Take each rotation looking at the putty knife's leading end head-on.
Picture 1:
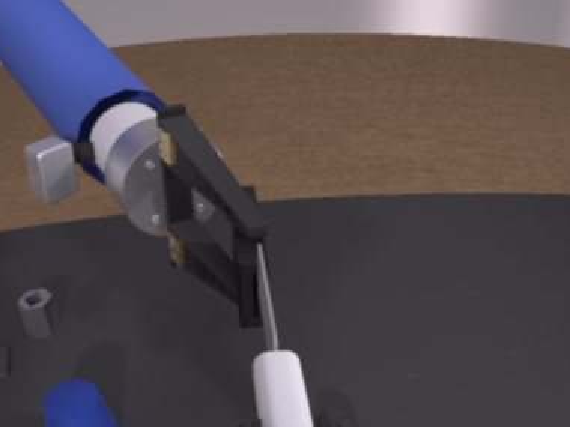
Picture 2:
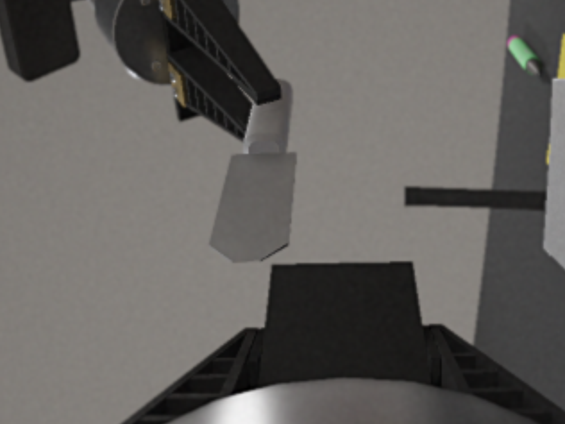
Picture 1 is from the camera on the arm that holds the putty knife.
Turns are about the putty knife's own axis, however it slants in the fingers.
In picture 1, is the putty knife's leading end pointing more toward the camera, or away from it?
away
